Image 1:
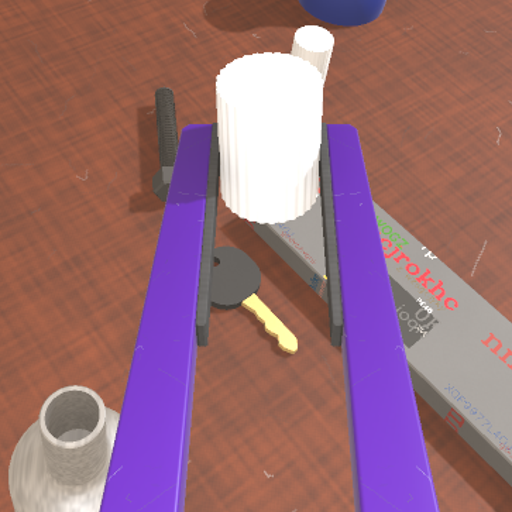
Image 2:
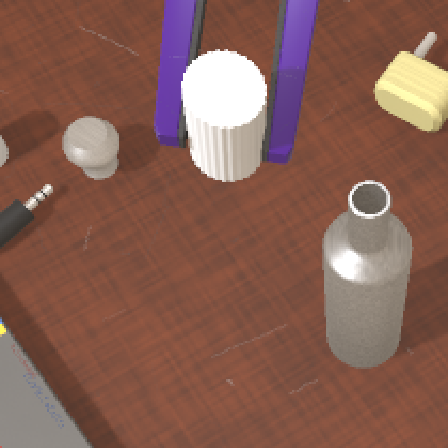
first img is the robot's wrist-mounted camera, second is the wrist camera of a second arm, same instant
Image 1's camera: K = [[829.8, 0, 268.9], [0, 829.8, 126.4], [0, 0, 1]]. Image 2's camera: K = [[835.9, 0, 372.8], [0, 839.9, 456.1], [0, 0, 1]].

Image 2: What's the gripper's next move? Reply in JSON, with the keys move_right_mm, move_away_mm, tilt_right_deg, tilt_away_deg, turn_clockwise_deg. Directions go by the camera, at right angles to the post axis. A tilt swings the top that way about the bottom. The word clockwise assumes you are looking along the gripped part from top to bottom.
{"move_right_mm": 35.9, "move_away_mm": 16.6, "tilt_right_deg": -6, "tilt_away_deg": 9, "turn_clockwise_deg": 0}
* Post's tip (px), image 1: (72, 415)
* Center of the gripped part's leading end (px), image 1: (269, 189)
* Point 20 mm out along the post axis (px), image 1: (67, 367)
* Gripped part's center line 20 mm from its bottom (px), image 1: (269, 98)
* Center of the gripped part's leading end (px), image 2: (227, 147)
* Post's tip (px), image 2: (369, 199)
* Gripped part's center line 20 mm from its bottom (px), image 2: (224, 97)
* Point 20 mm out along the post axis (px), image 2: (371, 155)
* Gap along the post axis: 47 mm
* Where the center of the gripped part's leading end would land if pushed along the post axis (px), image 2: (249, 255)
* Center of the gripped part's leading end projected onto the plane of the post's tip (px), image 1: (242, 326)
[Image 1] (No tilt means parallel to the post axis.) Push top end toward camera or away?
toward
